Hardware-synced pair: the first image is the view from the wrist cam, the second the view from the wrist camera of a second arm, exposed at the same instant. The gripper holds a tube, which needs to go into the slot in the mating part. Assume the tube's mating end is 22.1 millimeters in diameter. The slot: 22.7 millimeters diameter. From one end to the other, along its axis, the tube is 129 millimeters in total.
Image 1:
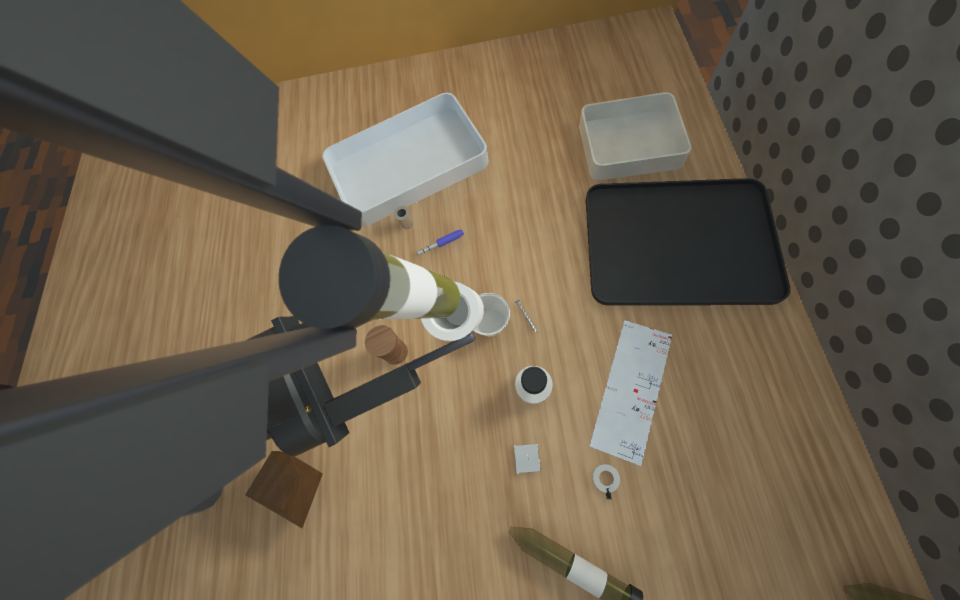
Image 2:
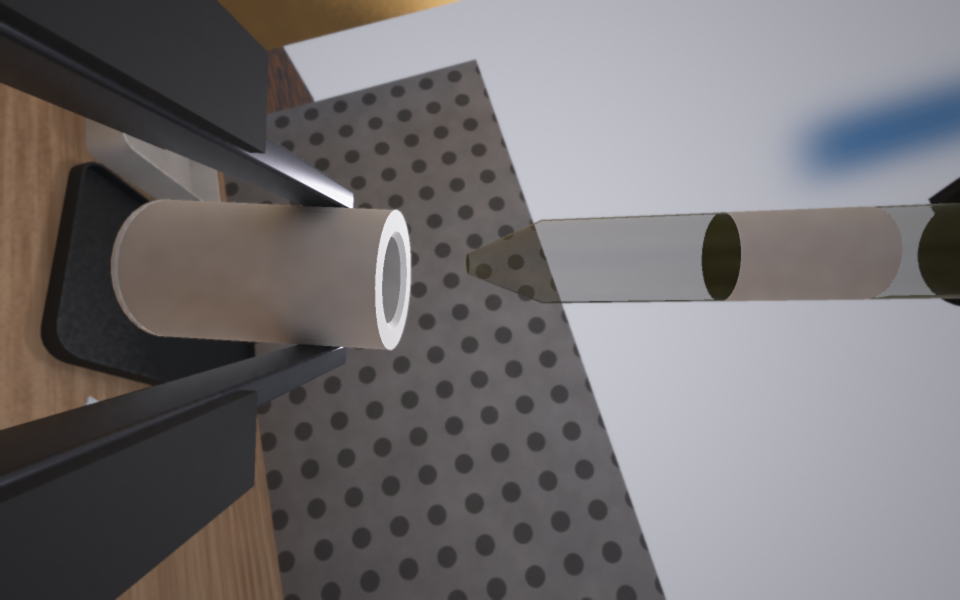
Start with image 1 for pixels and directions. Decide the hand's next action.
Swing the tube's back end 7 degrees right, pivoting on its tip. Shift the tube 2 mm left and 7 mm down in the image. Then push it straight in.
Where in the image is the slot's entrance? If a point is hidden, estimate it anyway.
(449, 310)
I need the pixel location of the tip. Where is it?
(448, 298)
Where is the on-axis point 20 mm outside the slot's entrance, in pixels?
(444, 311)
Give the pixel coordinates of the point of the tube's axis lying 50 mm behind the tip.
(421, 293)
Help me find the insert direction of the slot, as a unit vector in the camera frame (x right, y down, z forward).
[0.05, 0.02, 1.00]
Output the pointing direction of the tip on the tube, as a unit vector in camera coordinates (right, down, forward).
[0.17, 0.04, 0.98]
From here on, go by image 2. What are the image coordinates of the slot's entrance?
(395, 280)
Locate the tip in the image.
(467, 263)
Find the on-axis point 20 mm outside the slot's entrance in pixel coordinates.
(471, 284)
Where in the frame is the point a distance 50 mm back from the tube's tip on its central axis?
(661, 258)
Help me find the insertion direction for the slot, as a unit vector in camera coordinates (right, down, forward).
[-1.00, -0.05, 0.04]
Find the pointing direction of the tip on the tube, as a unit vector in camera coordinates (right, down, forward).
[-0.99, 0.01, 0.14]
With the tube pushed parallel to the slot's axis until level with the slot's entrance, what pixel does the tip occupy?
(401, 260)
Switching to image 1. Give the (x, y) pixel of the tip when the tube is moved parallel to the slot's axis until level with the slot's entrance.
(452, 299)
